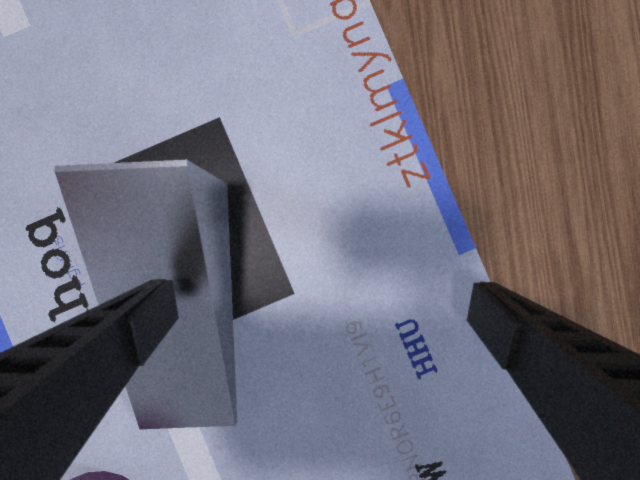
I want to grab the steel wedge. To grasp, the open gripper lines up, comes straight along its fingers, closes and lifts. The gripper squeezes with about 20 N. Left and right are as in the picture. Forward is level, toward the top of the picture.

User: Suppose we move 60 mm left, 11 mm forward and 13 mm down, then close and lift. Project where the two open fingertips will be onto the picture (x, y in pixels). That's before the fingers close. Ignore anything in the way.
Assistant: (38, 264) and (297, 266)

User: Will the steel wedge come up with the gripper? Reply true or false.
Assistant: true
